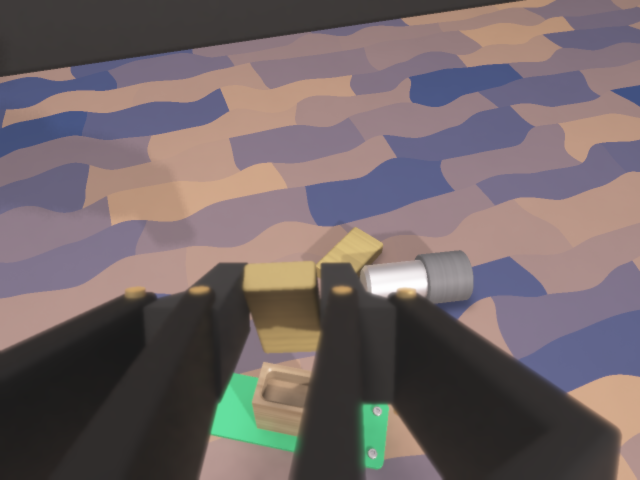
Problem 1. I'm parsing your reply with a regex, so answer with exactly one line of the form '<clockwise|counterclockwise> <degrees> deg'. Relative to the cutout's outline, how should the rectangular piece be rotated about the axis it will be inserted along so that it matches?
clockwise 11 deg

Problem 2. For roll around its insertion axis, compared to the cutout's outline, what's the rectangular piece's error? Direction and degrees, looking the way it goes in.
Counterclockwise 11°

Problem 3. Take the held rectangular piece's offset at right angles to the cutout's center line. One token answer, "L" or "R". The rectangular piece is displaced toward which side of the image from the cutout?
R

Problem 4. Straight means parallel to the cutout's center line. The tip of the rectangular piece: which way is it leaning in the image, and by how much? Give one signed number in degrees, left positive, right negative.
-6°

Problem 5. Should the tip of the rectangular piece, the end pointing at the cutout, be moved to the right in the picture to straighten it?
No
